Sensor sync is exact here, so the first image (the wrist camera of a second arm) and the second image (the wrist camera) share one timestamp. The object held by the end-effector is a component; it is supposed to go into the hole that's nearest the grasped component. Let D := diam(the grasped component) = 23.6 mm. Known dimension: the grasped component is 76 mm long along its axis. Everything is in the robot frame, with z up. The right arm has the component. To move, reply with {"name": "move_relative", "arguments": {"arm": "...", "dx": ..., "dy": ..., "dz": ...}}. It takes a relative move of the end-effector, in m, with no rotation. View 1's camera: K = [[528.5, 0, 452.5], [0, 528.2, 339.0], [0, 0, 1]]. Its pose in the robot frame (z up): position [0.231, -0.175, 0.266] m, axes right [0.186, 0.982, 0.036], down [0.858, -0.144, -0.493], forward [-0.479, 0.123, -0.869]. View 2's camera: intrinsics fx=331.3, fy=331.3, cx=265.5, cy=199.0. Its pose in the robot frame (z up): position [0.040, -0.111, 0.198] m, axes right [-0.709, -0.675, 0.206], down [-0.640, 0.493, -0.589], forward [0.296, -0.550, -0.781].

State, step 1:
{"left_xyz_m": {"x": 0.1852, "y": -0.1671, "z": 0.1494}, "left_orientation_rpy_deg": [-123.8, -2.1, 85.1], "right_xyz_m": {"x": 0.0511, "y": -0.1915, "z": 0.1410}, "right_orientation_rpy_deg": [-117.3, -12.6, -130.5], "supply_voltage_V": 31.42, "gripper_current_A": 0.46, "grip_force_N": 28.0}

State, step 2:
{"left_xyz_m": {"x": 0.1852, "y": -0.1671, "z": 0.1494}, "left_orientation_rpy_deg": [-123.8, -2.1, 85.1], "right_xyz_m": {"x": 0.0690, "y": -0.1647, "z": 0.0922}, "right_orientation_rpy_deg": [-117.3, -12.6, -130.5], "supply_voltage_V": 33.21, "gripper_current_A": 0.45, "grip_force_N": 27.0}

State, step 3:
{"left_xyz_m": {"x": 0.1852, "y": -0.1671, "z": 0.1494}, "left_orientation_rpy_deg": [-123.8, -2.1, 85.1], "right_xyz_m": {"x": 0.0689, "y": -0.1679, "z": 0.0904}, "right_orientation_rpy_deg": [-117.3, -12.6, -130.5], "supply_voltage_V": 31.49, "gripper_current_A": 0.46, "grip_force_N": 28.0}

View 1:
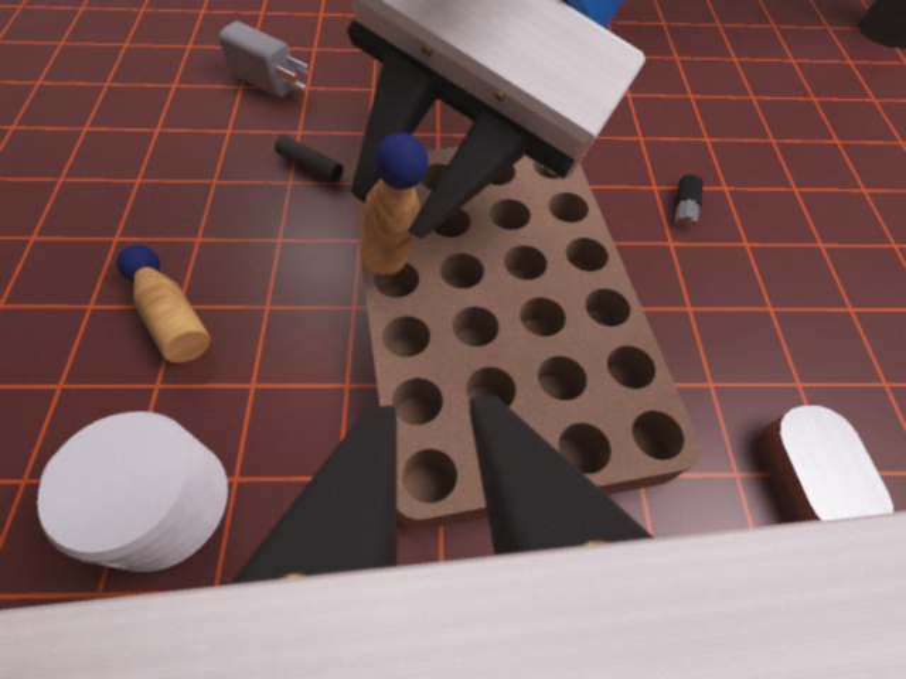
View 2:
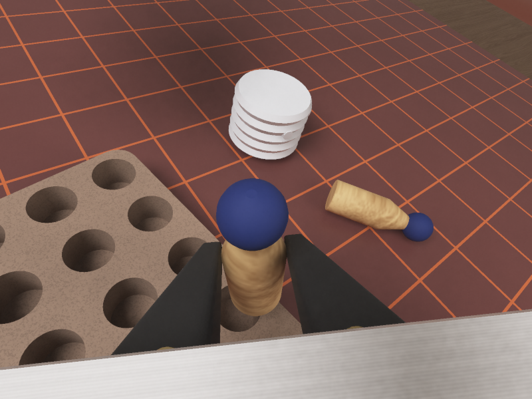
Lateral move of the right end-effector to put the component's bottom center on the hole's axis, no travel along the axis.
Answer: {"name": "move_relative", "arguments": {"arm": "right", "dx": 0.0028, "dy": 0.0054, "dz": 0.0000}}
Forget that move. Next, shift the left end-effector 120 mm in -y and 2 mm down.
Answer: {"name": "move_relative", "arguments": {"arm": "left", "dx": 0.0000, "dy": -0.1200, "dz": -0.0020}}
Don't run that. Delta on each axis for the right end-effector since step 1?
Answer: {"x": 0.0178, "y": 0.0236, "z": -0.0506}
